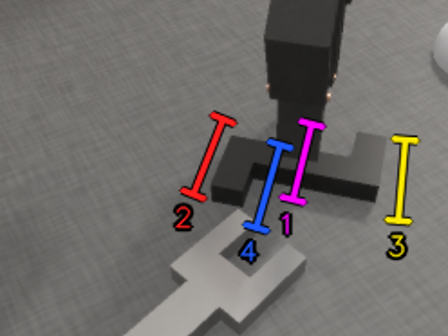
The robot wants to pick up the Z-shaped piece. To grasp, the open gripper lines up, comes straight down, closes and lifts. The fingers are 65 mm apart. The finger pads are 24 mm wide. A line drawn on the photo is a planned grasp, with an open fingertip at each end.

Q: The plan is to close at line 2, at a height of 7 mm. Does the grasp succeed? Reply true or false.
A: false
